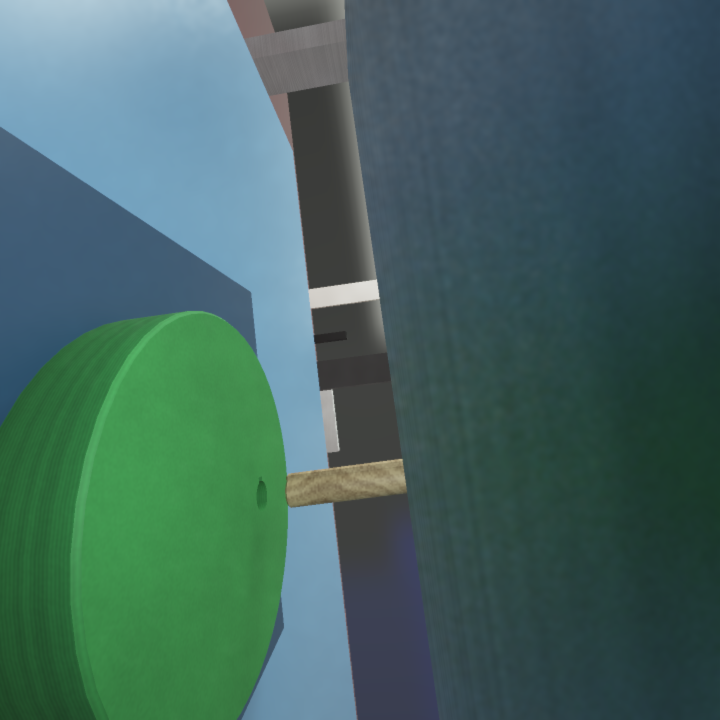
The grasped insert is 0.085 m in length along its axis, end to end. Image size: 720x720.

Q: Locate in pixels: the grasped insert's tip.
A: (288, 493)

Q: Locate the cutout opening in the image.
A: (262, 496)

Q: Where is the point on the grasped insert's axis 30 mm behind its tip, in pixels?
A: (377, 481)

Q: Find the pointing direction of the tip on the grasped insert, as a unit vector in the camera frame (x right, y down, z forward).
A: [-0.99, 0.14, 0.04]

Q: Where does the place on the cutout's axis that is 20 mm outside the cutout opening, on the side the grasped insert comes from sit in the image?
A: (320, 490)

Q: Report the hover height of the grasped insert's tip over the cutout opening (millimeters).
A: 9.2 mm

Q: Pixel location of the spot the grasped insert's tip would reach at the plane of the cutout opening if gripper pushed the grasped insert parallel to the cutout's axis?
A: (261, 495)

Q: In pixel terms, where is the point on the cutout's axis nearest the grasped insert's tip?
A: (288, 493)

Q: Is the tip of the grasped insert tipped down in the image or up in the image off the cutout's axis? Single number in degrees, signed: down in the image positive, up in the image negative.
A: 1

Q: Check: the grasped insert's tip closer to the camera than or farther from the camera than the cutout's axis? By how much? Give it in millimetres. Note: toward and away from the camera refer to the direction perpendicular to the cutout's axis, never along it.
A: Closer, 0.1 mm
